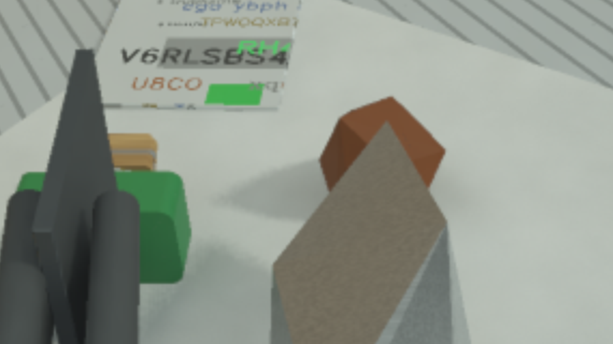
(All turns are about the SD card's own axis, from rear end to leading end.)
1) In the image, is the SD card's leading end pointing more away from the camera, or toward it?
away
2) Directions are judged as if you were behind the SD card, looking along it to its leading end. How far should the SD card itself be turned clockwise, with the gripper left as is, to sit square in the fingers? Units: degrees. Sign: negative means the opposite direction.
7
